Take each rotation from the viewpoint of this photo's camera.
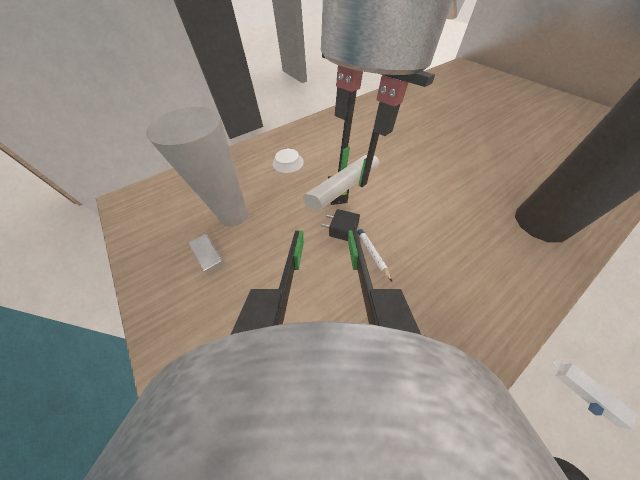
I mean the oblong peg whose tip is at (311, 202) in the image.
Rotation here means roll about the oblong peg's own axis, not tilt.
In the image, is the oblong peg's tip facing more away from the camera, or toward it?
toward

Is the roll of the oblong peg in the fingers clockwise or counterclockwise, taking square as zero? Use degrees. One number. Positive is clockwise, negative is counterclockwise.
-20
